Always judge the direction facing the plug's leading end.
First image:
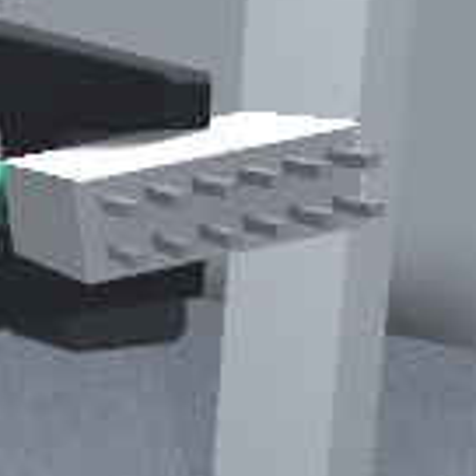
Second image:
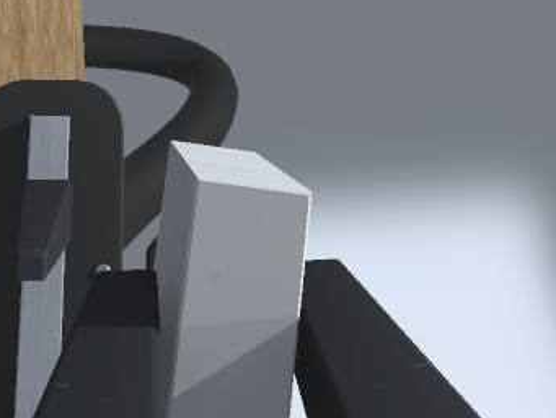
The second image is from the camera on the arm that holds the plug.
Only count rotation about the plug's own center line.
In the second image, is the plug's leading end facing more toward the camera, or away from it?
Away

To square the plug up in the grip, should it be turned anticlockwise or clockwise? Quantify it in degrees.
11° clockwise

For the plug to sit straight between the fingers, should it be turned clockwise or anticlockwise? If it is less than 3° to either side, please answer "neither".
Clockwise
